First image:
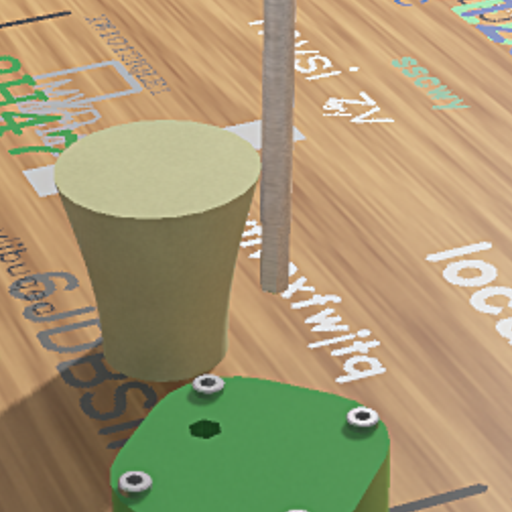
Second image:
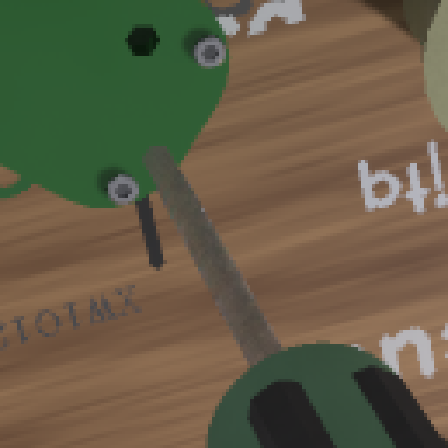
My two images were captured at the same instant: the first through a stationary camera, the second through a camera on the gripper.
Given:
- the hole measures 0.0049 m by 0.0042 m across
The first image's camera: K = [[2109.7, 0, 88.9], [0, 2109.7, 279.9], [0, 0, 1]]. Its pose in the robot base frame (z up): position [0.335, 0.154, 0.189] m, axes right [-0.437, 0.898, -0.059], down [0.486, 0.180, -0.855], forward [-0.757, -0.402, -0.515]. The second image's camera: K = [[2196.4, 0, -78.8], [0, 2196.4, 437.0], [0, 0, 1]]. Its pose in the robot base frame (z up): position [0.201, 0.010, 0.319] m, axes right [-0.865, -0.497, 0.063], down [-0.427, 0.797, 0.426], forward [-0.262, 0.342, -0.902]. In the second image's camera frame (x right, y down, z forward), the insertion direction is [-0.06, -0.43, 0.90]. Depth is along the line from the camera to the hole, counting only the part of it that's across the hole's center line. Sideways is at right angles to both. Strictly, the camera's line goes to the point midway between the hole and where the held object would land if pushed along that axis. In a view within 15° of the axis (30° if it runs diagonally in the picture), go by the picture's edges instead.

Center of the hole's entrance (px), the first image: [204, 429]
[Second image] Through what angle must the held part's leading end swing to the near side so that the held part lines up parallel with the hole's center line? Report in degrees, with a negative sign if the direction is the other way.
-3
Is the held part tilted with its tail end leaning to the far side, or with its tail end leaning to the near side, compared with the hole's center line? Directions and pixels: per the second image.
Far side
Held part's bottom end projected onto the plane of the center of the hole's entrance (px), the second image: [131, 108]
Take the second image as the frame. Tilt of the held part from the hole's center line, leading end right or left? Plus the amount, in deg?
1° left
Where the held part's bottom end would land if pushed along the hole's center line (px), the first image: [276, 427]
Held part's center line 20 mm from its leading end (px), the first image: [277, 150]
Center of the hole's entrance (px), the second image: [143, 40]
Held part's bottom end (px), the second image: [157, 158]
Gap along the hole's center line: 23 mm
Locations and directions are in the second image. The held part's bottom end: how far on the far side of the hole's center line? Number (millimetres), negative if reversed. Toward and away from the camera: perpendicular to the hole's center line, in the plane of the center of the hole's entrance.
+8
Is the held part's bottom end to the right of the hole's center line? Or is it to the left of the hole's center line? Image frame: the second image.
Left
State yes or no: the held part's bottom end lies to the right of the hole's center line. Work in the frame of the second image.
No
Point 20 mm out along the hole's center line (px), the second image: [166, 80]
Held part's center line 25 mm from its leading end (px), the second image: [195, 228]
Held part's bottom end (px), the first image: [274, 287]
